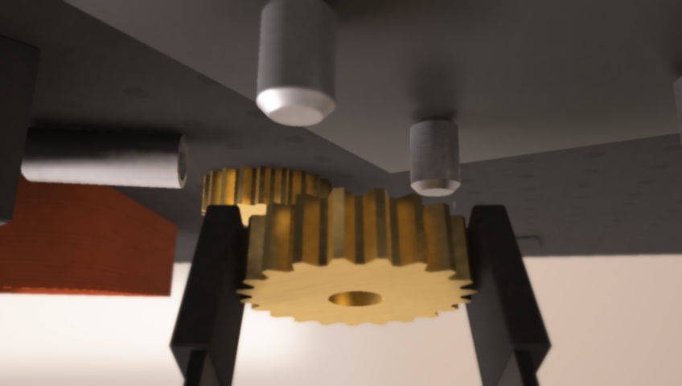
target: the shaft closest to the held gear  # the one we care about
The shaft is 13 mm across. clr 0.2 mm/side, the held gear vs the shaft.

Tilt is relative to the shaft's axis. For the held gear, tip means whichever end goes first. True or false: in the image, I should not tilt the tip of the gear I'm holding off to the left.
True
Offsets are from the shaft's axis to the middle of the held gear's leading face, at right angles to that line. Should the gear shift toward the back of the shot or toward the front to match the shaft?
Toward the back
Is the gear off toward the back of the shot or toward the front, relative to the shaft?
Toward the front
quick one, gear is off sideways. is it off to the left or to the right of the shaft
to the left
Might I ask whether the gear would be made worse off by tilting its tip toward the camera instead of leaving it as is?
No
